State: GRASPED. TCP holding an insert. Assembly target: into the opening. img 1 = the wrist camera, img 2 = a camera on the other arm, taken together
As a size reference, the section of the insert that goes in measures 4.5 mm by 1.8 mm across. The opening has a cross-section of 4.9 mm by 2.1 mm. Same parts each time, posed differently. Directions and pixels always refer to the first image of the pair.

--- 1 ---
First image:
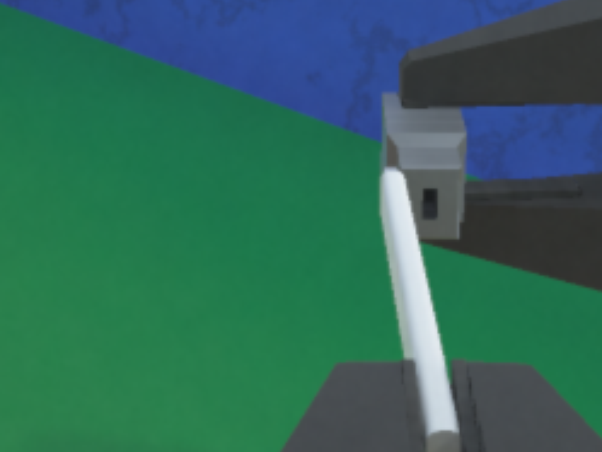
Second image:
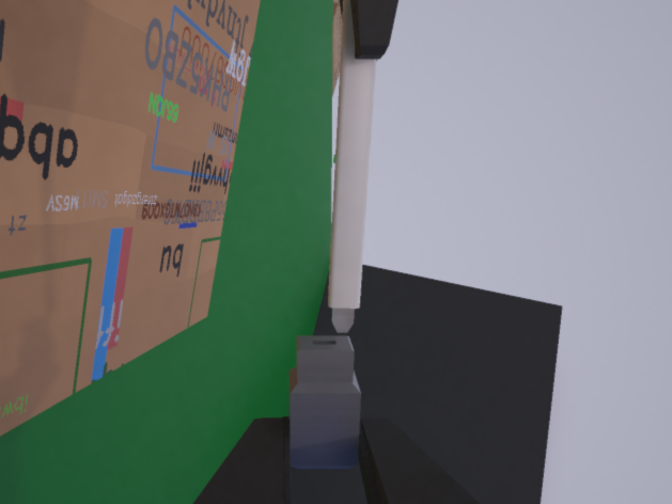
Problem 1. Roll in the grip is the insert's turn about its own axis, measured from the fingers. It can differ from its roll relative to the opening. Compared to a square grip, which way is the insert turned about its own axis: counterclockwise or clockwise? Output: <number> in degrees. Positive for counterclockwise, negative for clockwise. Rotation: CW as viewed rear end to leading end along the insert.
0
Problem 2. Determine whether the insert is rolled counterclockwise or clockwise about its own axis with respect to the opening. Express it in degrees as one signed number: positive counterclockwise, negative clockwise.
0
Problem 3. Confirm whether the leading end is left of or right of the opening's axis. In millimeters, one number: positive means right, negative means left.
-5
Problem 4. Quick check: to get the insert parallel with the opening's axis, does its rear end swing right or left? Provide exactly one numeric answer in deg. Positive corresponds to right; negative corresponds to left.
-2
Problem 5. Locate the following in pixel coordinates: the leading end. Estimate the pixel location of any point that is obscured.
(388, 176)
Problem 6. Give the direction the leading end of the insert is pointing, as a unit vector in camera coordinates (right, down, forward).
[-0.01, -0.32, 0.95]
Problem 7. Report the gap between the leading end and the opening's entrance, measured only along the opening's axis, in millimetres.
0 mm

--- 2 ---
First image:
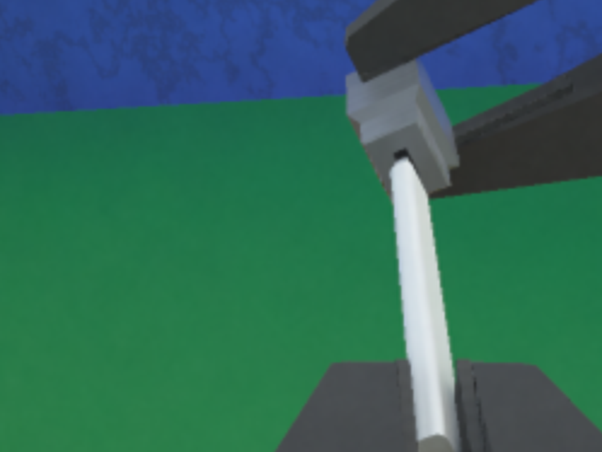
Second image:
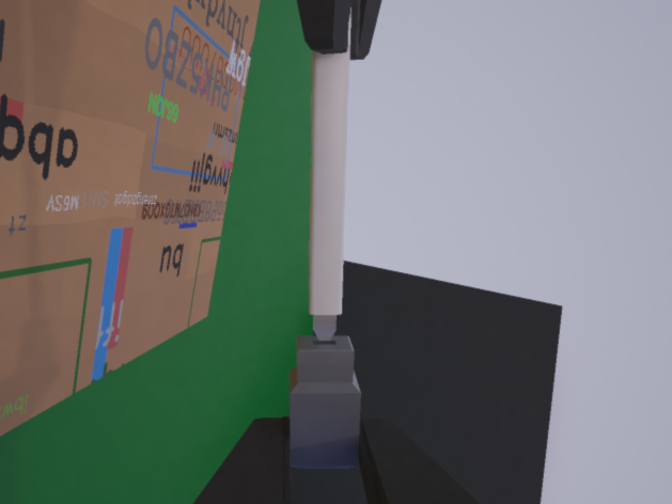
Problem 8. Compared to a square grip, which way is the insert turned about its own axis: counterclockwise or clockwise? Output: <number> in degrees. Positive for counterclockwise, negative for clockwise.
26
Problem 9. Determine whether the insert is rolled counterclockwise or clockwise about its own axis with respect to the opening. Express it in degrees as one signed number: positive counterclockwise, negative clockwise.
0
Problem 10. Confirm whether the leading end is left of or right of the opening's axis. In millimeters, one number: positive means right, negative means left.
0
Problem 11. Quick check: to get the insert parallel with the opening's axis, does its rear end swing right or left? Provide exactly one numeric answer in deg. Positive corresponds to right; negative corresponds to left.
0
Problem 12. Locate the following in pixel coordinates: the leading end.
(406, 166)
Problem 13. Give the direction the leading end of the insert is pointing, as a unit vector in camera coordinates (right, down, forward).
[0.02, -0.35, 0.94]
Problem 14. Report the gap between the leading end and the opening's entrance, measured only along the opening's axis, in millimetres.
1 mm

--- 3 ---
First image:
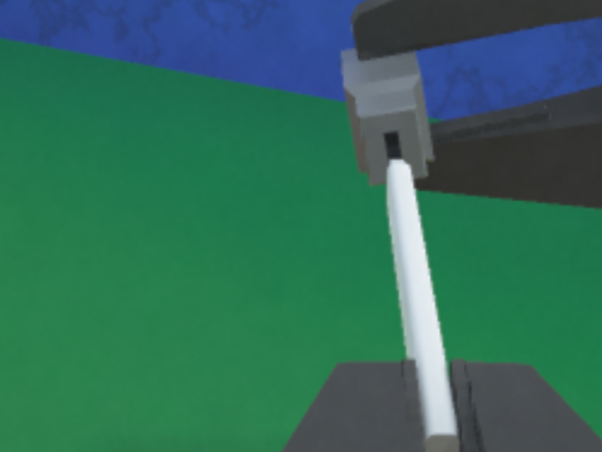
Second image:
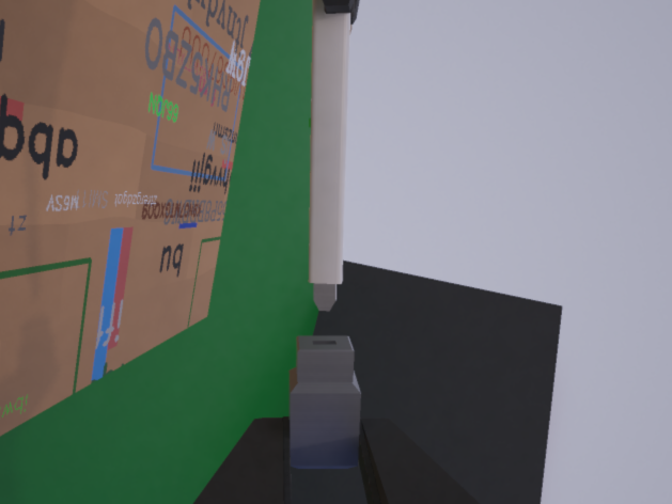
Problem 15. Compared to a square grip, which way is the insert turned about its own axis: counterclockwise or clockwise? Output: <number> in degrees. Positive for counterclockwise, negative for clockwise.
0
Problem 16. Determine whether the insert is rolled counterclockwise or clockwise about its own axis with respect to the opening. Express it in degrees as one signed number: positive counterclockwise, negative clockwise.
-10
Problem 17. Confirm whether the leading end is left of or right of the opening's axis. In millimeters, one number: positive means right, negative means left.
0
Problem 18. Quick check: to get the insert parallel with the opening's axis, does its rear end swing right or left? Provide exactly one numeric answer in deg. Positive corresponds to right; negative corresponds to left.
0
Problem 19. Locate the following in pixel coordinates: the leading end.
(395, 167)
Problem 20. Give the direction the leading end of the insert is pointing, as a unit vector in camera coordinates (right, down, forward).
[0.00, -0.34, 0.94]
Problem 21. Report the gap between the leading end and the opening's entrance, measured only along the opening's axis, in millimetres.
7 mm
